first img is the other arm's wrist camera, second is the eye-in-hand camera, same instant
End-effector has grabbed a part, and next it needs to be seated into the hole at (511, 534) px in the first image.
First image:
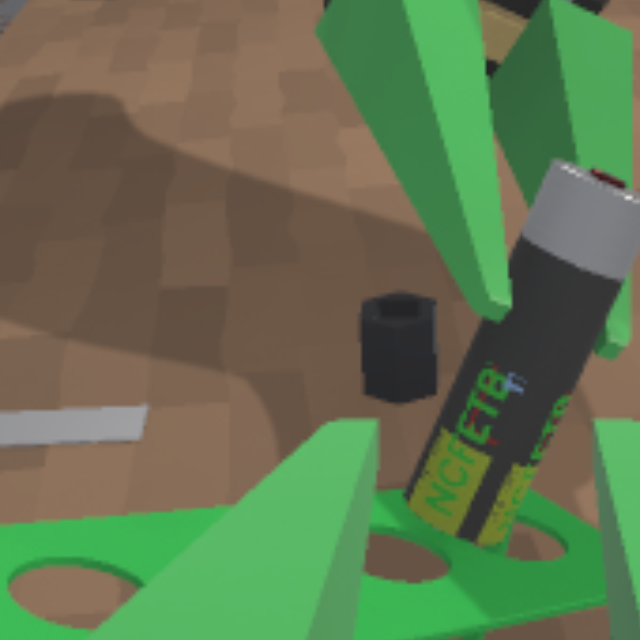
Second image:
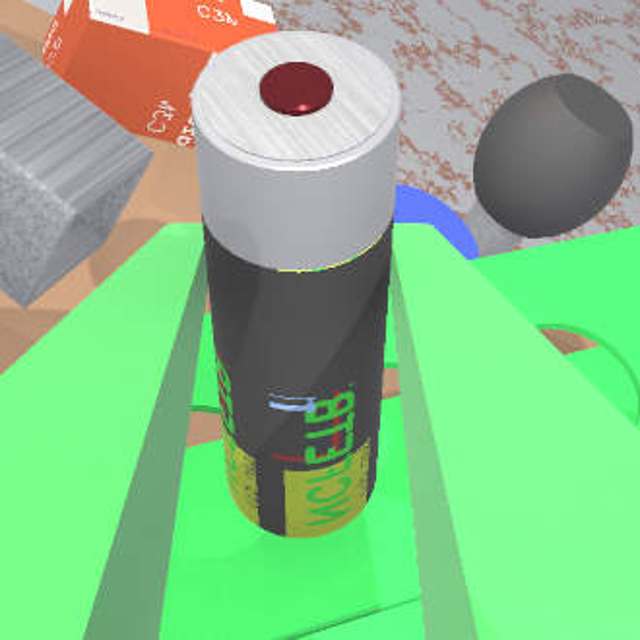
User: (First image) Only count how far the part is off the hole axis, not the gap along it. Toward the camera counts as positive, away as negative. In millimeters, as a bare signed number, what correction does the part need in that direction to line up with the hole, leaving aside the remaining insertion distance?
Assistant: -7
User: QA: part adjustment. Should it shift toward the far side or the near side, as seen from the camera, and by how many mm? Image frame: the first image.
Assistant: Far side, 7 mm
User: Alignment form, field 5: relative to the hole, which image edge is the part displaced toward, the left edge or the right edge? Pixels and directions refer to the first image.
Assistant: Left edge
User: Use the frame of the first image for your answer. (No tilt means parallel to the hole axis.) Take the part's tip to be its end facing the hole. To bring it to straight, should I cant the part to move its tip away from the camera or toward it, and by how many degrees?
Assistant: Tip away from the camera, 3°
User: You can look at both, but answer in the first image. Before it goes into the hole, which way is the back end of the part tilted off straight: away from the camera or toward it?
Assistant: The back end is tilted 3° away from the camera.
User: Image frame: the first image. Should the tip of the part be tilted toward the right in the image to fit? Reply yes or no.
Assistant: yes
